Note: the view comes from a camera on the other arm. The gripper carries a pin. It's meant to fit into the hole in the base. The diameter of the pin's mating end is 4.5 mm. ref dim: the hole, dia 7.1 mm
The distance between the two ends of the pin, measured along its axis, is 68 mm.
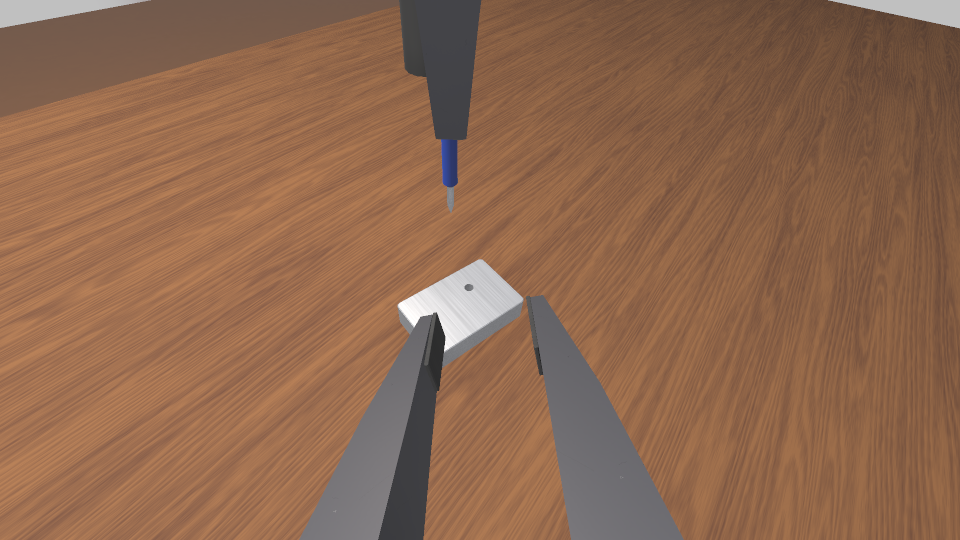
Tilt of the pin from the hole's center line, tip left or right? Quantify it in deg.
right, 1°
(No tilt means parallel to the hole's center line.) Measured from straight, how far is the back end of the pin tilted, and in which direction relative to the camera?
3°, away from the camera
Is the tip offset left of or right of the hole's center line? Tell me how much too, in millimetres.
left, 14.5 mm
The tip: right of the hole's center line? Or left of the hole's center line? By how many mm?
left, 14.5 mm
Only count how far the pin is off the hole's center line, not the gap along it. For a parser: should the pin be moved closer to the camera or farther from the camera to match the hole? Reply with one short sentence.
It should be moved closer to the camera.
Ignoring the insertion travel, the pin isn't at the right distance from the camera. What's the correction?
Bring it closer to the camera.
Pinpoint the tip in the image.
(450,212)
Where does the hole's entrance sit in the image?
(468,287)
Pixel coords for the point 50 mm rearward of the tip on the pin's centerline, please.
(449,143)
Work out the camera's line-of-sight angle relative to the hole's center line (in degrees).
39°
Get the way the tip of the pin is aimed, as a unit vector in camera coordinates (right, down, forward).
[-0.04, 0.70, 0.72]
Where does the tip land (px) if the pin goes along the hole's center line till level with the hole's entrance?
(450,274)
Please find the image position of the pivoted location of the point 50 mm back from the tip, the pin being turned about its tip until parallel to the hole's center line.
(451,145)
